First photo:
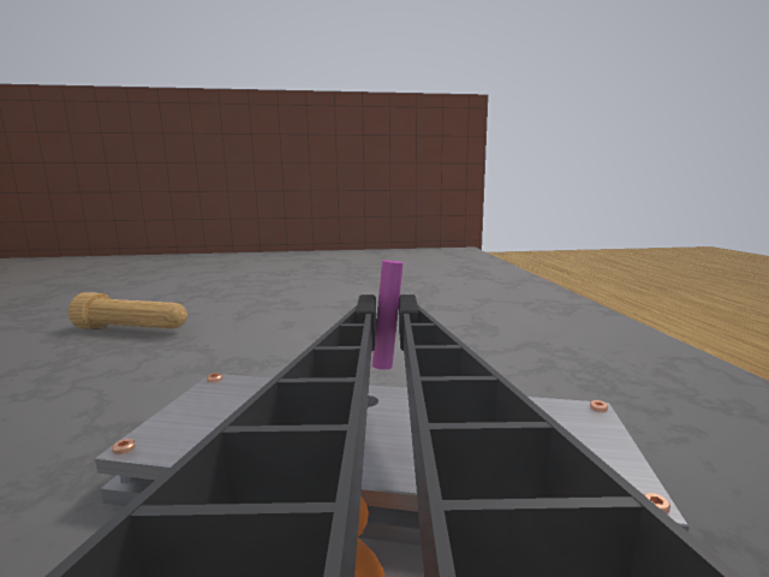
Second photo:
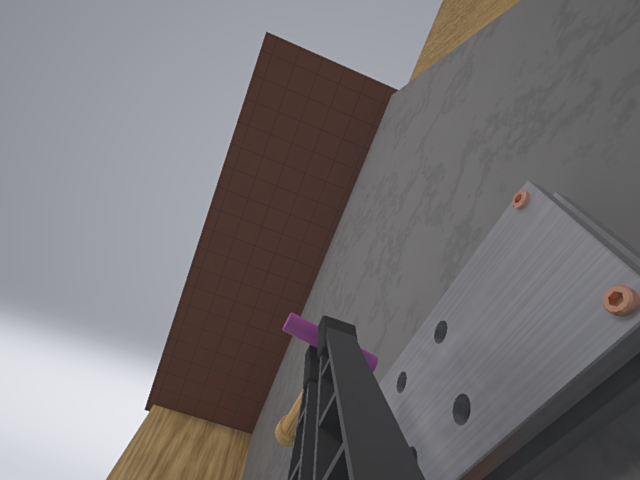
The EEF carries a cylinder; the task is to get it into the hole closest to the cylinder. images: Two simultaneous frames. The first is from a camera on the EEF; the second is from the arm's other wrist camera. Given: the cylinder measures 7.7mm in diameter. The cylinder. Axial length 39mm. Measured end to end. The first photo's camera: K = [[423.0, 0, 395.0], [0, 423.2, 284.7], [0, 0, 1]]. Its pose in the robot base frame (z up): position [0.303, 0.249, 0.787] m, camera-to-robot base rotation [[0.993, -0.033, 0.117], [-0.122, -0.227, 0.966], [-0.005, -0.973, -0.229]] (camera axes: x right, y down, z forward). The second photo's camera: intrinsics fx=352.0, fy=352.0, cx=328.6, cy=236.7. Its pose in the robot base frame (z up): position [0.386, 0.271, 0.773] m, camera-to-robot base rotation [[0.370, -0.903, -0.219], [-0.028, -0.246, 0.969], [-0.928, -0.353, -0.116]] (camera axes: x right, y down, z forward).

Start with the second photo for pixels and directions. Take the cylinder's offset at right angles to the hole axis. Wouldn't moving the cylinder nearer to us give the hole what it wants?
No

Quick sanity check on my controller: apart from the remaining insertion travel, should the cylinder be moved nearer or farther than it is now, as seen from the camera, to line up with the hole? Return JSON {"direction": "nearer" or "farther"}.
{"direction": "farther"}

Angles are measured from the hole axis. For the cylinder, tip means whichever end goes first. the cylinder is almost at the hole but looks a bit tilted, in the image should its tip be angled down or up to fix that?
its tip should be angled up.

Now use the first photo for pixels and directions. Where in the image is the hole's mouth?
(367, 401)

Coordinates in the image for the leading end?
(382, 366)

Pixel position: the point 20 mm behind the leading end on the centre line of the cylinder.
(387, 313)

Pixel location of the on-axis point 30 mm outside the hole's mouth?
(365, 327)

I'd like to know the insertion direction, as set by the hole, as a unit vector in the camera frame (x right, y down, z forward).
[0.01, 0.97, 0.23]

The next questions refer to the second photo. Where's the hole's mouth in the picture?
(401, 382)

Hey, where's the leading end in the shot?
(373, 365)

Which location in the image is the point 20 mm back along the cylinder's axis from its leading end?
(329, 342)

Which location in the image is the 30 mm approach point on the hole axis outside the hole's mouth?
(335, 359)

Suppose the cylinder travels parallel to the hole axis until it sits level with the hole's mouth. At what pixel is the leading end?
(409, 377)

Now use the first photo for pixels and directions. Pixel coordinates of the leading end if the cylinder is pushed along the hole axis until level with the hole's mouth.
(382, 405)
